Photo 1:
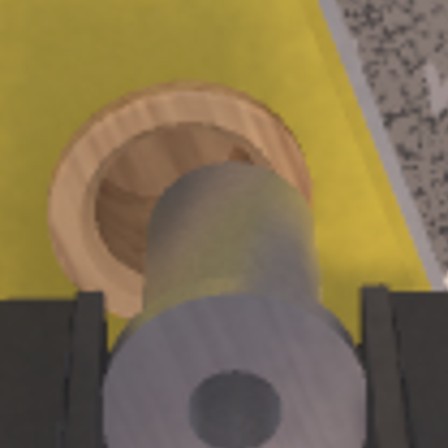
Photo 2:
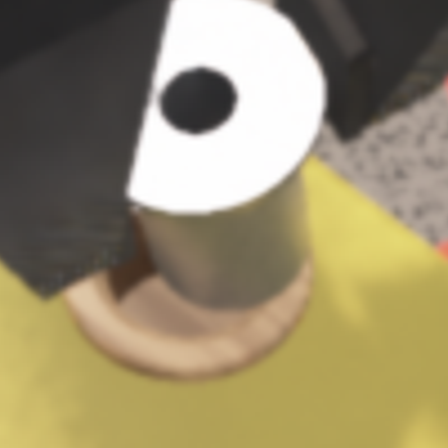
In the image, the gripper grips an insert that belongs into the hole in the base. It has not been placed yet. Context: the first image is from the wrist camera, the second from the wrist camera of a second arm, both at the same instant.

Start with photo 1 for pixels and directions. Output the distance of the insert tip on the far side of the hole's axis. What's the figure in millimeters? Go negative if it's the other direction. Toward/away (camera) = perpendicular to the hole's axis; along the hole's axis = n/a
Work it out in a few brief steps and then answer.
Photo 1: tip at (231, 237), hole at (182, 214)
Photo 2: tip at (231, 239), hole at (186, 257)
Let g be the gap along the axis, d the offset away from photo 1's camera, and s the offset to the right in photo 1
s ≈ 3.2 mm
In photo 1 it looks 2.7 mm out along the axis: 0.53 g + 0.85 d - 0.02 s = 2.7
In photo 2 it looks 1.5 mm out along the axis: 0.5 g - 0.67 d + 0.55 s = 1.5
Solving: g = 2.1 mm, d = 1.9 mm
Answer: 1.9
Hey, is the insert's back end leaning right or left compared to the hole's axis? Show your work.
Tip at (231, 237)
20 mm back along its center line: (234, 394)
If it were straight, that would be at (275, 397)
The difference has a component of 39.0 px left
At about 14.89 px/mm, that's 39.0 / 14.89 = 2.6 mm
Its back end leans asin(2.6 / 20) = 7° that way, so its tip points right
Answer: Left
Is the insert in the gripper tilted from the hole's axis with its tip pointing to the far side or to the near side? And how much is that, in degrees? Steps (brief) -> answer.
If it were straight, the insert would be seen about 33° from end-on
It's seen about 31° from end-on
Its back end leans 33 - 31 = 2° to the near side, so its tip points to the far side
Answer: Far side, 2 deg
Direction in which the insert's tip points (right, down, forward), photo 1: [0.00, -0.34, 0.94]
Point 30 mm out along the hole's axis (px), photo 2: (187, 46)
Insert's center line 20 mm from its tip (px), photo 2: (201, 113)
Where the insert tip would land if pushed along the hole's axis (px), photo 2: (231, 251)
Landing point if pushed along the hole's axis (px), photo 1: (227, 223)
